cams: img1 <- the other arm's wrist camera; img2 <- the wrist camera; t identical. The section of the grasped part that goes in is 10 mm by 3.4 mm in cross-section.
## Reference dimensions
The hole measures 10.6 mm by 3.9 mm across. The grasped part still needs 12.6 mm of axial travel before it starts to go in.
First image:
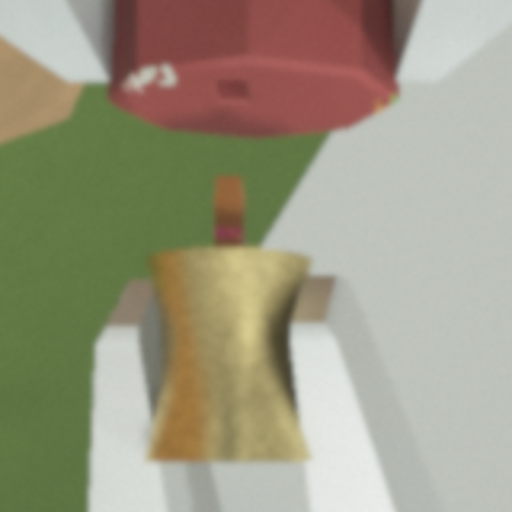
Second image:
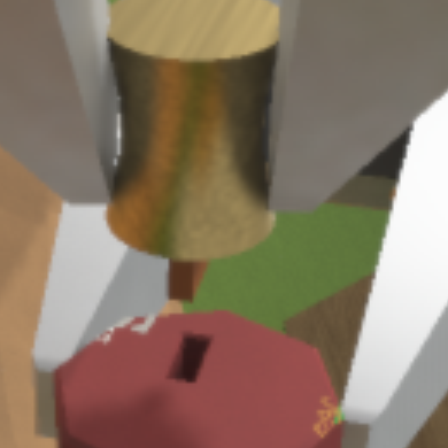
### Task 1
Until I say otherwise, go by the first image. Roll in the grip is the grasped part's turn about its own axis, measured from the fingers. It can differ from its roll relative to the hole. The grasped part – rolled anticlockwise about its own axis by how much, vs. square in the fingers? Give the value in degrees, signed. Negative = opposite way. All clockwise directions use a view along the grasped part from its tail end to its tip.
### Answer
-11

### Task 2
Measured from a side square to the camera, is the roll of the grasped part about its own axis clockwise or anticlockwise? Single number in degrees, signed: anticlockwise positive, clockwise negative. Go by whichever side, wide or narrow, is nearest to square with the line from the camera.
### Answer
+3

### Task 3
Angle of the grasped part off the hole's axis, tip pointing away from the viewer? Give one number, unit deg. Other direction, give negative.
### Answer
0

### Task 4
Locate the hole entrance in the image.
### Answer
[231, 92]

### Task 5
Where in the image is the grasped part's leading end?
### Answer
[230, 183]

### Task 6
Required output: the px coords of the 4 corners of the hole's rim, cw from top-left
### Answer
[214, 81], [244, 81], [247, 102], [219, 102]

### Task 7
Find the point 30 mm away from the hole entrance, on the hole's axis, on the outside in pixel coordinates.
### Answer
[230, 311]

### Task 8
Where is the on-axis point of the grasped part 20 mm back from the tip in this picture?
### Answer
[229, 330]

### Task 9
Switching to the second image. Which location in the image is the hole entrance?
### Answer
[188, 356]

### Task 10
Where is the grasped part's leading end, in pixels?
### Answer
[188, 282]

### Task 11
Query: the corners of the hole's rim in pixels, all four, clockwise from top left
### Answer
[183, 333], [210, 337], [193, 380], [165, 376]

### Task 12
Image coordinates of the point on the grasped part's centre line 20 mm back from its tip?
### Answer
[191, 150]

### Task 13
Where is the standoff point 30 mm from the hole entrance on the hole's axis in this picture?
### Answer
[192, 168]

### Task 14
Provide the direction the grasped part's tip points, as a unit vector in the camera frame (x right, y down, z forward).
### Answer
[-0.01, 0.78, 0.62]

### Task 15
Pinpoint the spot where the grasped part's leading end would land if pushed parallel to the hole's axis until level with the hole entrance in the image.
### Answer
[187, 356]

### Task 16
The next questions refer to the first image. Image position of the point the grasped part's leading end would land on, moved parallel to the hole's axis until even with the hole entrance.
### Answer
[230, 92]
